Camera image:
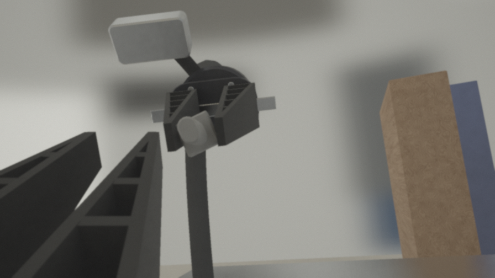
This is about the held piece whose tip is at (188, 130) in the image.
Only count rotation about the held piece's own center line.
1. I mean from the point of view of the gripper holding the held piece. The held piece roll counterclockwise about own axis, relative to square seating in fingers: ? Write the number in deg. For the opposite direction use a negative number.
-19
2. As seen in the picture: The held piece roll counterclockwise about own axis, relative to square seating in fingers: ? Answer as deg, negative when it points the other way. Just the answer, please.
+19
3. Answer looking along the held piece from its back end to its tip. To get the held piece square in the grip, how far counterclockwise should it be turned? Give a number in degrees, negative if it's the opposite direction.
+19
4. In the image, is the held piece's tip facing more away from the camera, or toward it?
Toward
